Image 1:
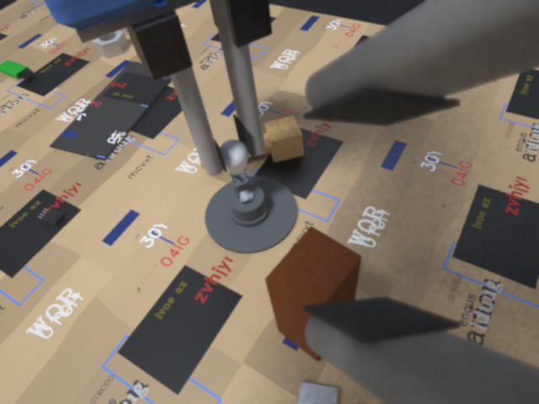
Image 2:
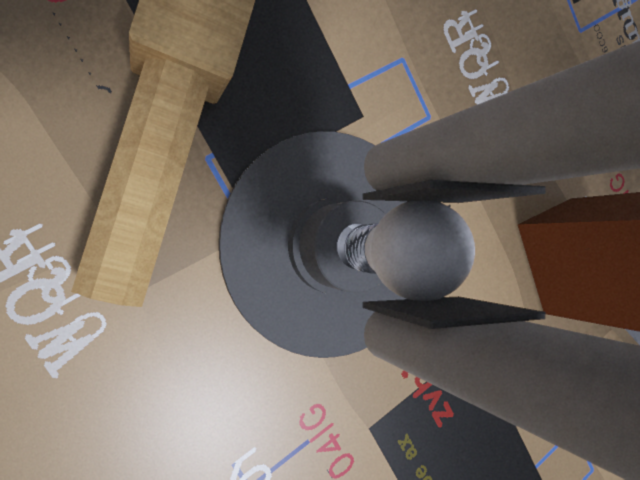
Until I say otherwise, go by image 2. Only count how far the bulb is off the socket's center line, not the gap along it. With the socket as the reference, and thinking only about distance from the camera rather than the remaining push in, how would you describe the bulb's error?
Closer to the camera than the target

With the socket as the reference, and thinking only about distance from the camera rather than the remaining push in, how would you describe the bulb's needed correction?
Further from the camera

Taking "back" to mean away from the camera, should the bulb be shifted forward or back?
back
